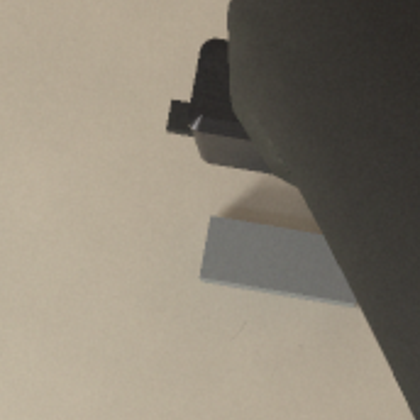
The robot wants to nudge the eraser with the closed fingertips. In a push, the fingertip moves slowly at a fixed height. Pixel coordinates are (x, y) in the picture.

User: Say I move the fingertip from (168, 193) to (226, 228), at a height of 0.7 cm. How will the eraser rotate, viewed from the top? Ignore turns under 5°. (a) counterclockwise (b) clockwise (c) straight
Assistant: c
